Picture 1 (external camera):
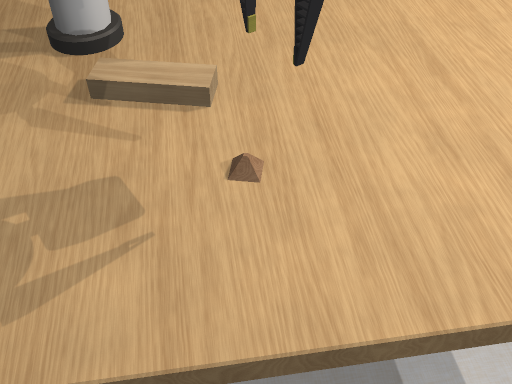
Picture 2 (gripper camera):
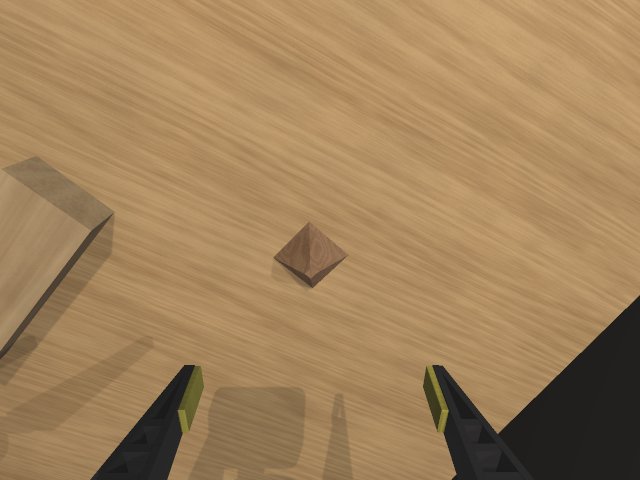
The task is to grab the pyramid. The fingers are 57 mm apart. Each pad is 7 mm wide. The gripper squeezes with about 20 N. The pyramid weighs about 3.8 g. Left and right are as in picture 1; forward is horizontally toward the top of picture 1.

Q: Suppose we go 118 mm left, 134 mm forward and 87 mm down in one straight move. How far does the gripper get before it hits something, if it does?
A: All the way
